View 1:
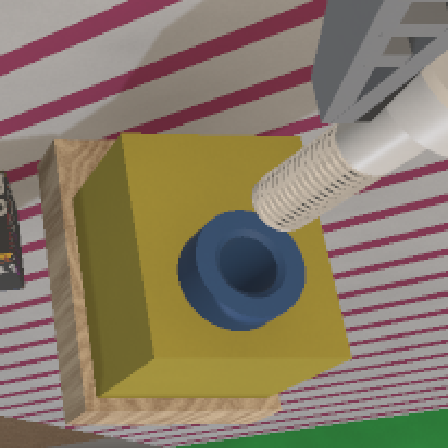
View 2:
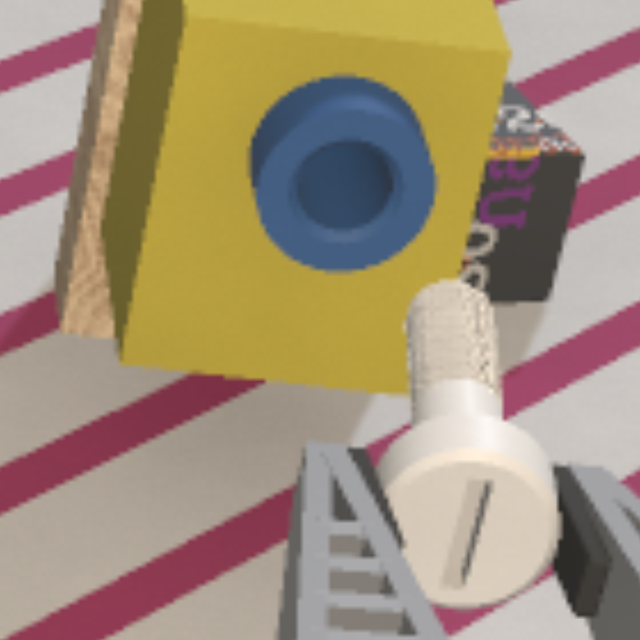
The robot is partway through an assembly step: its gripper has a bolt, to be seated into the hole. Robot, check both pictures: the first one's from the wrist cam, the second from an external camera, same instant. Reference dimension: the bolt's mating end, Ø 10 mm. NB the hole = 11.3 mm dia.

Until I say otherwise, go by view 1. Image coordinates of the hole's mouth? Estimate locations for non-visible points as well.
(250, 262)
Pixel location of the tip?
(278, 204)
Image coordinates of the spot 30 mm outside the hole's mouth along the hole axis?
(325, 206)
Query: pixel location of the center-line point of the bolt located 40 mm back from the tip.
(437, 97)
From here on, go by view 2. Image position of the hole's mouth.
(346, 191)
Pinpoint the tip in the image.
(449, 318)
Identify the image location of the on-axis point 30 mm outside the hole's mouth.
(375, 307)
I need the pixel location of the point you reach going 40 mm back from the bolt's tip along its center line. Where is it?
(462, 488)
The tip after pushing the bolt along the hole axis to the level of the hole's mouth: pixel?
(415, 200)
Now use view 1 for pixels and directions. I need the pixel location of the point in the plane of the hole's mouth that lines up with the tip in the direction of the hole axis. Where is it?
(207, 261)
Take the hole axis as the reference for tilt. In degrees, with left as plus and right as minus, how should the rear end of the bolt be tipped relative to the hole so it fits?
+6°
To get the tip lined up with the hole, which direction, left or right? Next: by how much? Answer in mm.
right, 8.3 mm
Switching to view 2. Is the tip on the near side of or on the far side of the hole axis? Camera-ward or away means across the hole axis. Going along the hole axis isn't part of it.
far side
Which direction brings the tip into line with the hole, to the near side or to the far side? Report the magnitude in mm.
near side, 3.6 mm
